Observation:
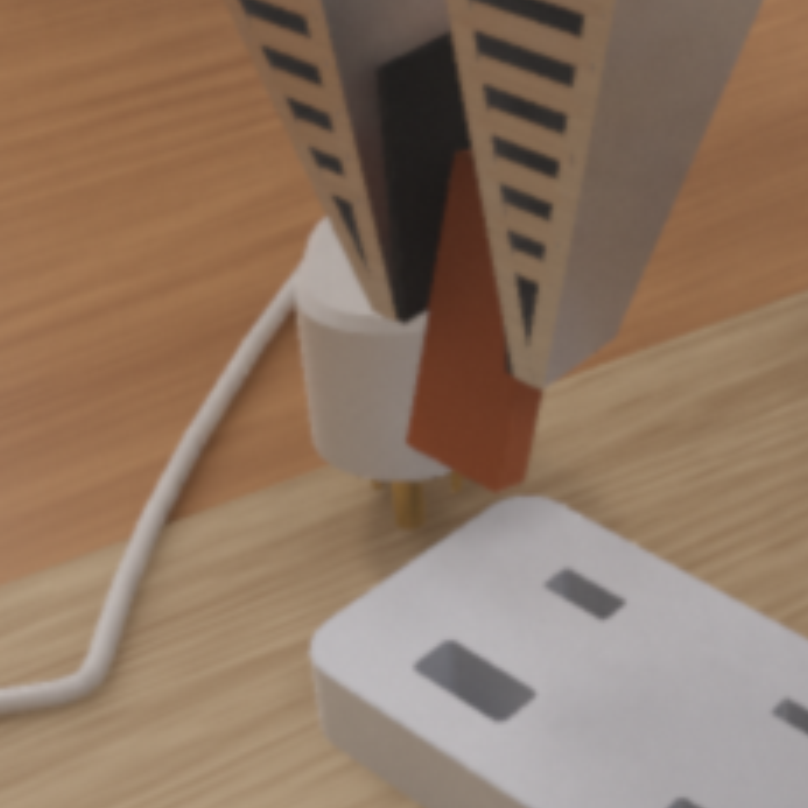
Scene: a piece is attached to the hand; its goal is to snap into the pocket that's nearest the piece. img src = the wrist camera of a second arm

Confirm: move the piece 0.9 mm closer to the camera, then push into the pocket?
No. Swing the piece's upper end 13° left and 11° closer to the camera, pivoting on its tip. Roll it 3° clockwise, as seen from its upper end. Then make that move, and guide it straight in.

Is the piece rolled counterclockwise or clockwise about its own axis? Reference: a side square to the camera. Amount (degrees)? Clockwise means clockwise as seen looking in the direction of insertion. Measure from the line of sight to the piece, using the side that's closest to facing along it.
clockwise, 36°

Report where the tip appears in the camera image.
(464,465)

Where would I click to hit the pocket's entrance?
(474,680)

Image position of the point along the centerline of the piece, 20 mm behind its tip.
(493,312)

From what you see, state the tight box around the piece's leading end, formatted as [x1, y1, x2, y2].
[408, 438, 520, 494]

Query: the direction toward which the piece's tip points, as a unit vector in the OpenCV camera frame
[-0.22, 0.88, 0.42]

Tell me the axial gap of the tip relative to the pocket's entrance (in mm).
35.0 mm

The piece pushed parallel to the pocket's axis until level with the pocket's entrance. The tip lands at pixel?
(476,675)
